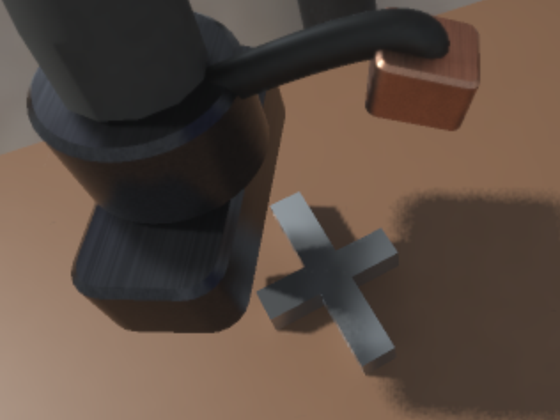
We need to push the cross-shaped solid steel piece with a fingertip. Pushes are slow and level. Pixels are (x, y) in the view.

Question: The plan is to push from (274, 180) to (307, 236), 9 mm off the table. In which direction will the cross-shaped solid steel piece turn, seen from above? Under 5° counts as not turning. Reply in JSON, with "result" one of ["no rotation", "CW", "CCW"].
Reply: {"result": "no rotation"}
